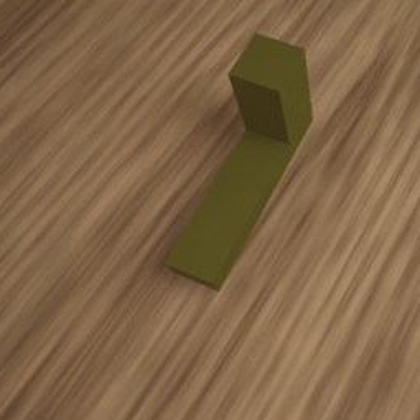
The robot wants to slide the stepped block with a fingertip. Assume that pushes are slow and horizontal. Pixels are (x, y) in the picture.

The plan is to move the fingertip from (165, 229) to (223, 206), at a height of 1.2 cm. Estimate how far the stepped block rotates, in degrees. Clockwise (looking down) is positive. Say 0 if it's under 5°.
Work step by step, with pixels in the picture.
In the picture, it goes mostly right.
The center of mass is at (258, 142). Projected to the push's height, it's at (261, 153).
The push's line passes below the center of mass.
Pushing right, below the center of mass, turns it counterclockwise.
Answer: -14
